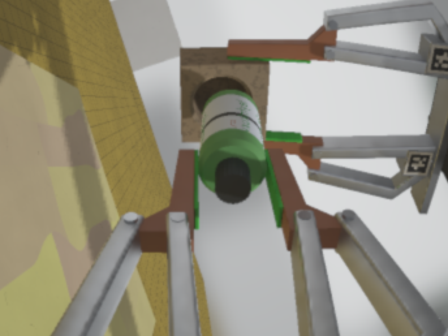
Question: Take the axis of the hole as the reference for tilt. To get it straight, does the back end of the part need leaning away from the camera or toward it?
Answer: Away from the camera

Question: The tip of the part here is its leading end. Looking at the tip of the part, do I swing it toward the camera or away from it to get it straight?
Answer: Toward

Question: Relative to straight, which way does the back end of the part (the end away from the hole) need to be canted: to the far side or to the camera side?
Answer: Far side

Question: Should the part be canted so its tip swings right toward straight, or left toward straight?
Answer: Left

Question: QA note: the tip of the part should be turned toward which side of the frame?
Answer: Left

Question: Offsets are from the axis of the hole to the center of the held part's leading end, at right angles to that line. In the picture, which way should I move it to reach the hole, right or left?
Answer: left
